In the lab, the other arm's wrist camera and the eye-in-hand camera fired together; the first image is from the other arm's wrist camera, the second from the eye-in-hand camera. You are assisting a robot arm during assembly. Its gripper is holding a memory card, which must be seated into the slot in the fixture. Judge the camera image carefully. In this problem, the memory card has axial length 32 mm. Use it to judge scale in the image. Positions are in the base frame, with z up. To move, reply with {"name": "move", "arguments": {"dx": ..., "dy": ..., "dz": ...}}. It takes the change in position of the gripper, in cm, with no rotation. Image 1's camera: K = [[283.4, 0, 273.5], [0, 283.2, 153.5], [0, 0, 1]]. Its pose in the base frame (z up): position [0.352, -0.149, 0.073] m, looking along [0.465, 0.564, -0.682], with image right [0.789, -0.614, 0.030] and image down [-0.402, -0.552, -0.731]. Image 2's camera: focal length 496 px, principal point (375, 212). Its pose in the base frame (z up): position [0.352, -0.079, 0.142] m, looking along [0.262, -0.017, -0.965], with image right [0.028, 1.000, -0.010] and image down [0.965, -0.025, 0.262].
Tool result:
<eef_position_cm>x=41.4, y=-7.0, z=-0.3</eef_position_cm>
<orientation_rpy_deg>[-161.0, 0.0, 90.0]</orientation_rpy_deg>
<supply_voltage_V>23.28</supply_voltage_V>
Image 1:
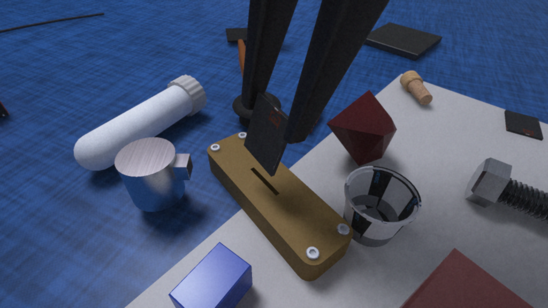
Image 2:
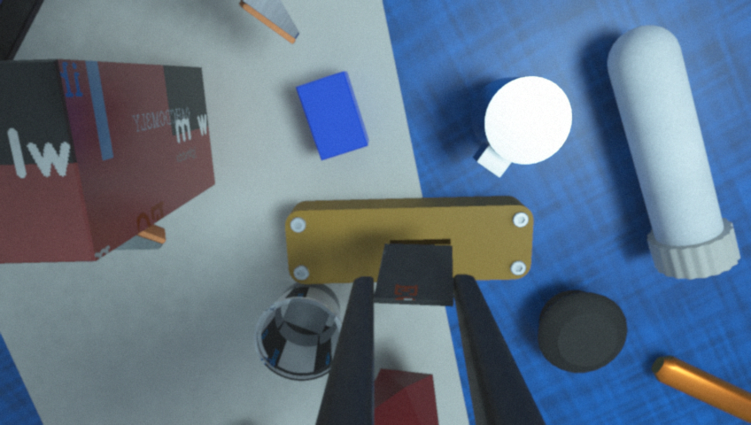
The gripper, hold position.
{"name": "move", "arguments": {"dx": 0.0, "dy": 0.0, "dz": 0.0}}
